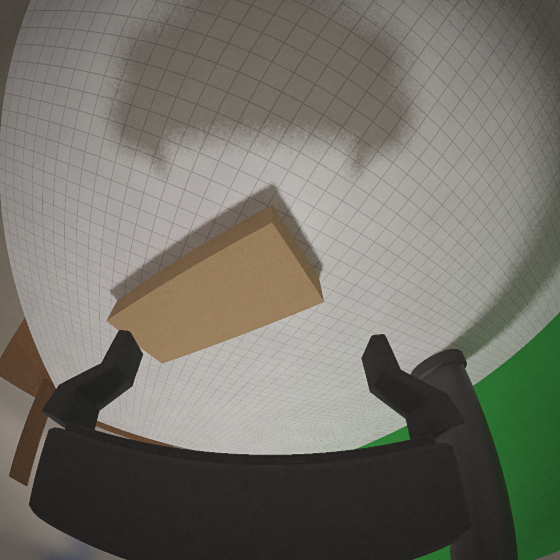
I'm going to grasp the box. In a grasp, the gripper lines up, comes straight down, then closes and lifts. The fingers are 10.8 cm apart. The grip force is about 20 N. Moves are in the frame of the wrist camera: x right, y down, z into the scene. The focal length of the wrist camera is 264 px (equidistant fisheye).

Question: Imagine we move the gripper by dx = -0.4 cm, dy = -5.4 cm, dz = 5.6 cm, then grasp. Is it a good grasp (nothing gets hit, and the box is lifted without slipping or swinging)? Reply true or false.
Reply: false

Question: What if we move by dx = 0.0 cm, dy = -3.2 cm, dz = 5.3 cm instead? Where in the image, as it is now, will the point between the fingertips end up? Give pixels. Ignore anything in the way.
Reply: (257, 279)

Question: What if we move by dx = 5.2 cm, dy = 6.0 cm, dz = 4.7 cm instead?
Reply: (336, 413)
